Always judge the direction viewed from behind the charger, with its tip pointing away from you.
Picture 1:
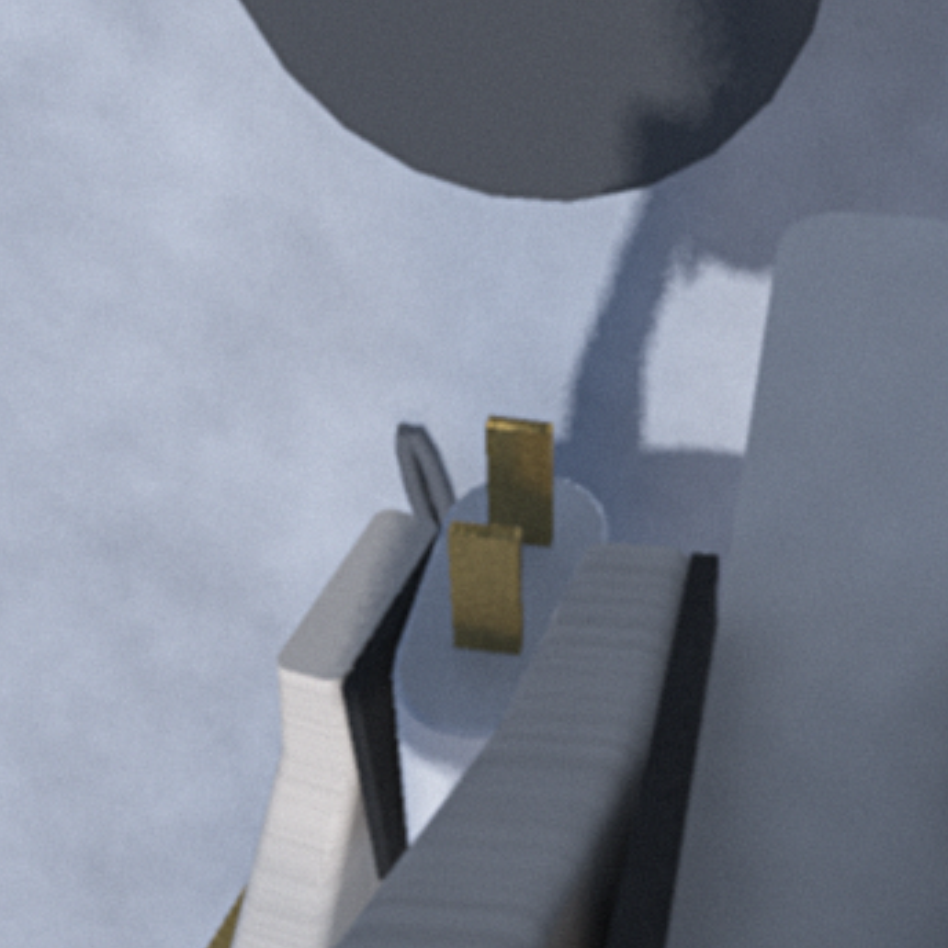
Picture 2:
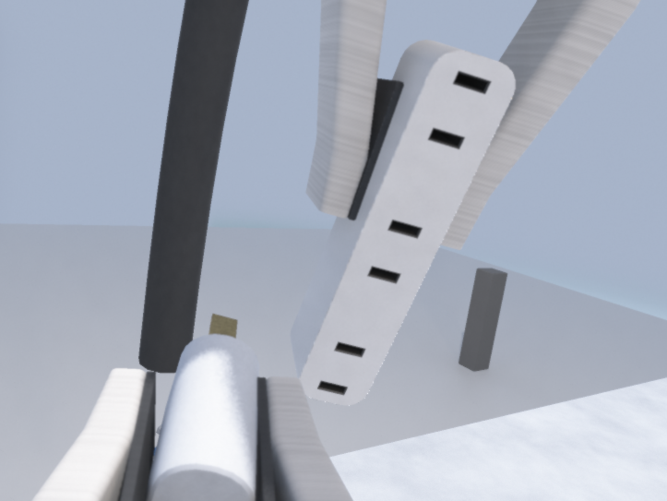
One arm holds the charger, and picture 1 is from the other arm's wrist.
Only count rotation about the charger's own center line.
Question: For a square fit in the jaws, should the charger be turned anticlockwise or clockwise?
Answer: anticlockwise

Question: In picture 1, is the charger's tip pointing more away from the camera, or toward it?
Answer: toward

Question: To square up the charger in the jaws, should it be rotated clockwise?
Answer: no
